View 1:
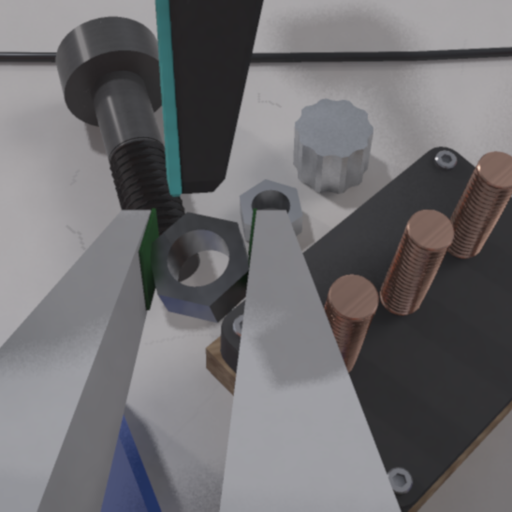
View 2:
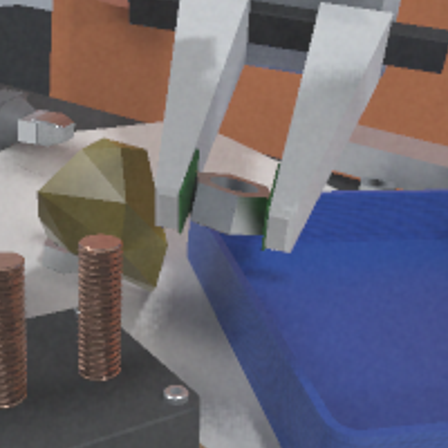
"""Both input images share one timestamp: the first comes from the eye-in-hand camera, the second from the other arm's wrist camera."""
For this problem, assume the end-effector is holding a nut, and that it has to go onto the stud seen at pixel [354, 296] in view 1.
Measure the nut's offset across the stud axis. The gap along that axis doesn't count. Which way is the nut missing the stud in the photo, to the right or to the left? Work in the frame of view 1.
It's missing it to the left.
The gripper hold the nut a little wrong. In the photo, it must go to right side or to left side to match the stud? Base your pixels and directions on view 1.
Right side
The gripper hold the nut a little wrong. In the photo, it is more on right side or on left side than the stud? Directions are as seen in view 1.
Left side
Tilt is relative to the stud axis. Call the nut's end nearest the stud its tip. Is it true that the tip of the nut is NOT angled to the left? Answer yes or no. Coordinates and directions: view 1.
yes
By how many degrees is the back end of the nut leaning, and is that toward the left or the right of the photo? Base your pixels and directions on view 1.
9°, toward the left.
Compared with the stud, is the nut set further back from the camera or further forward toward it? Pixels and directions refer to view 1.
Further forward
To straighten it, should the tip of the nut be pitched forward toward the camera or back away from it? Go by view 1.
The tip should be pitched forward toward the camera.
